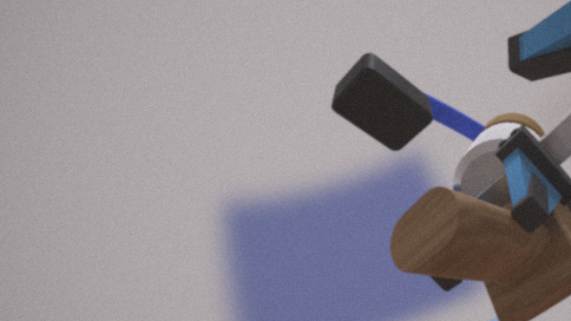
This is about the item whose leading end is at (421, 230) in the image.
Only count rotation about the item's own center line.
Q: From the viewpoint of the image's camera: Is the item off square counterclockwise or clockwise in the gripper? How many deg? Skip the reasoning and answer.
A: 0°
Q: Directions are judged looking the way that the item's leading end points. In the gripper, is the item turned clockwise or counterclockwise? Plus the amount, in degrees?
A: 0°
